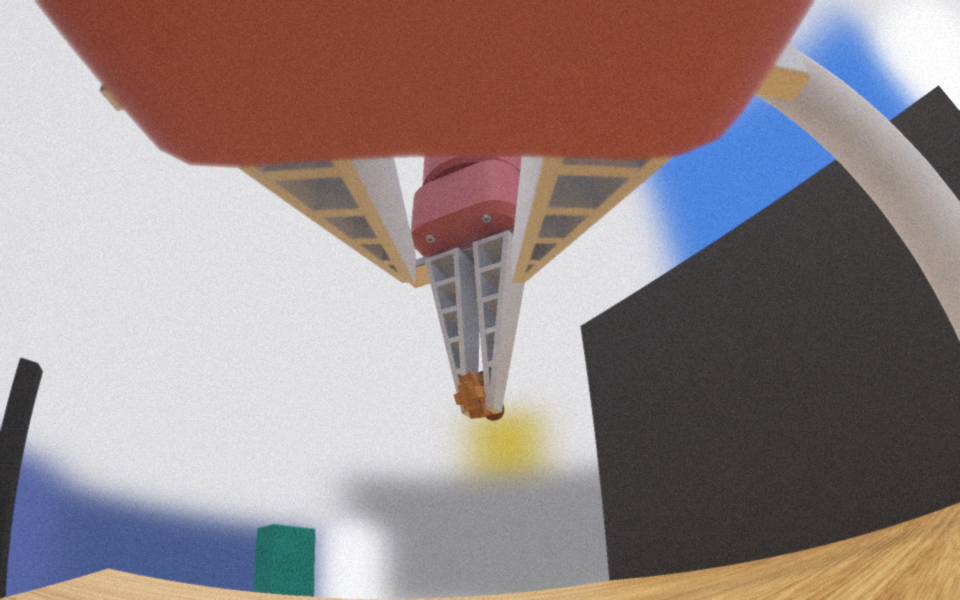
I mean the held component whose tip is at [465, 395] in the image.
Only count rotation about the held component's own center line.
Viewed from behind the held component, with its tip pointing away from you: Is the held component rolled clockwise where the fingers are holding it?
yes
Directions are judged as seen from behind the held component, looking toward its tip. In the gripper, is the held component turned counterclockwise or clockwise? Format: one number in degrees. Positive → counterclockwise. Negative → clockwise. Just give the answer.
-8.3
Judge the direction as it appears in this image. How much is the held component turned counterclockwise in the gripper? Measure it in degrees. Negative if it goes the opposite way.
8.3
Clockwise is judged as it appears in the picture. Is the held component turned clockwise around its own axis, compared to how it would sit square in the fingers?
no
